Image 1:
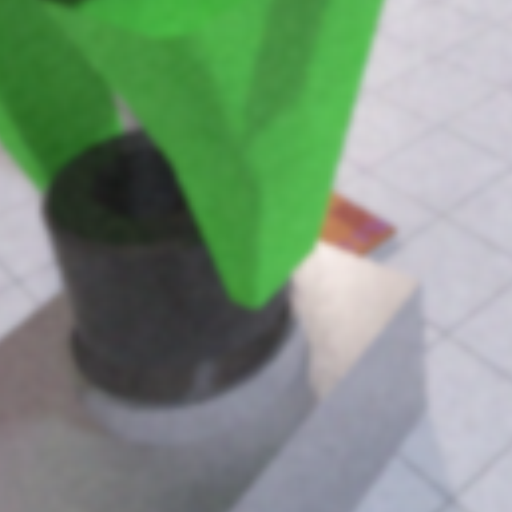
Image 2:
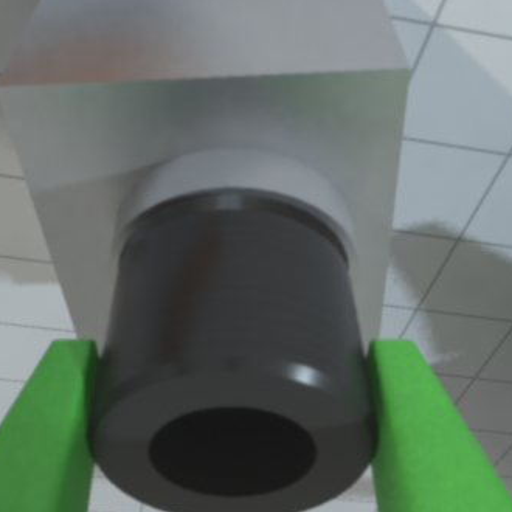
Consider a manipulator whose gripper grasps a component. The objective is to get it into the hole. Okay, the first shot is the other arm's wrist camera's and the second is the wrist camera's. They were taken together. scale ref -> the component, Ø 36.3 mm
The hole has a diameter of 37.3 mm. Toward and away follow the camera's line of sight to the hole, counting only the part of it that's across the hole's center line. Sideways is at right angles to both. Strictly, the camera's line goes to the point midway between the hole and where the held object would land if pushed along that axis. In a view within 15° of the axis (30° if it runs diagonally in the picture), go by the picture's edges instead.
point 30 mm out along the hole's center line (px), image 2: (233, 488)
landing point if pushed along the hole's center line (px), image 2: (233, 268)
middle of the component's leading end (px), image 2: (233, 294)
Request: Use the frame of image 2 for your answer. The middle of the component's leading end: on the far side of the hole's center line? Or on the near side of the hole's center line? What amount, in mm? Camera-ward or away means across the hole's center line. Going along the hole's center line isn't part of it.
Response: near side, 1.8 mm
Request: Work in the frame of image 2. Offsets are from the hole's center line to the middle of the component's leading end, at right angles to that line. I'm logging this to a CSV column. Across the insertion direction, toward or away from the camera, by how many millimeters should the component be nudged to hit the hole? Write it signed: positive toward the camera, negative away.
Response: -1.8
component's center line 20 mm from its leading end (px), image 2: (232, 429)
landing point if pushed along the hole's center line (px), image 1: (189, 310)
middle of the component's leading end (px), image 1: (183, 290)
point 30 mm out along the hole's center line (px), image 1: (143, 175)
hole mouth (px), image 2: (233, 275)
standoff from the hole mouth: 4.7 mm
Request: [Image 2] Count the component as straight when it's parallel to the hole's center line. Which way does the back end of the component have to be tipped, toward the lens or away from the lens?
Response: Away from the lens
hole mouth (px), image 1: (182, 316)
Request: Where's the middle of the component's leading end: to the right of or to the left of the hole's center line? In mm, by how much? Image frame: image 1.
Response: right, 1.4 mm
